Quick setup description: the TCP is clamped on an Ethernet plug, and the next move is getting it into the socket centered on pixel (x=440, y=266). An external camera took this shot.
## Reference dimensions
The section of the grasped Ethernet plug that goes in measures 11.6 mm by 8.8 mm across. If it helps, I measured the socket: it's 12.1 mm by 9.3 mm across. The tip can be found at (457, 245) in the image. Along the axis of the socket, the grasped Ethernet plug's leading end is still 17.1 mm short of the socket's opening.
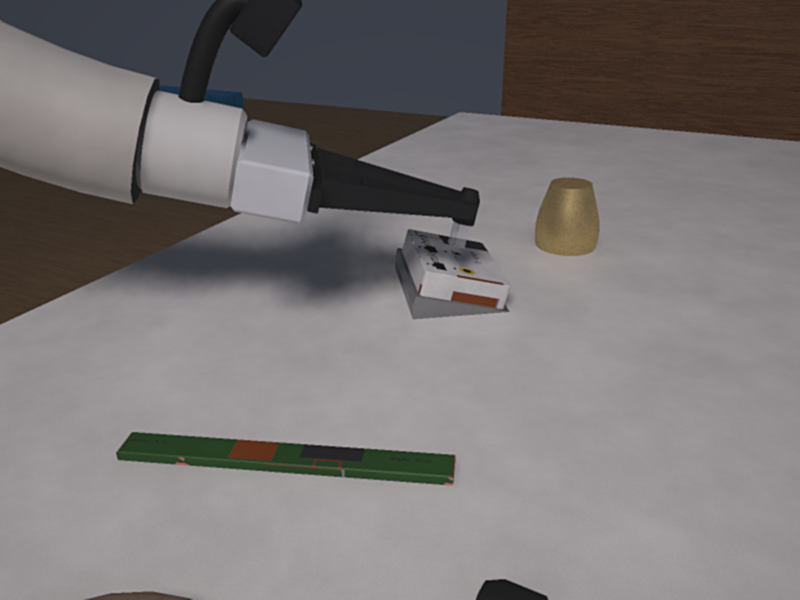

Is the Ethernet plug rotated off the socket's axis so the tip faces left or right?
Right

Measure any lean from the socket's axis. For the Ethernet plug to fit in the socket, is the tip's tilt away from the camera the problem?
No

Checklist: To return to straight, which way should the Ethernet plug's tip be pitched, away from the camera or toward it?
The tip should be pitched 8° away from the camera.

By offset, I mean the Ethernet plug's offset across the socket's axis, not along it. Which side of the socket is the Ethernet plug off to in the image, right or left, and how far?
Right, 6.7 mm

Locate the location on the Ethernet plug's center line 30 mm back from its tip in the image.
(468, 200)

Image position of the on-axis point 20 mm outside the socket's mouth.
(448, 238)

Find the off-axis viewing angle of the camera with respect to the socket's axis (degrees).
70°

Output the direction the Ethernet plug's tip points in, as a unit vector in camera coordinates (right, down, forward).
[-0.22, 0.94, 0.27]

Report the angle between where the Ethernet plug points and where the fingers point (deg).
90°

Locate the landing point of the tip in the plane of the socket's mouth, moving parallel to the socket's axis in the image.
(449, 269)

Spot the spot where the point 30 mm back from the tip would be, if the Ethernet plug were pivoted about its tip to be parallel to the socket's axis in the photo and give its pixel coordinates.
(470, 201)

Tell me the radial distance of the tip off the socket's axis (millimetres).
6.8 mm
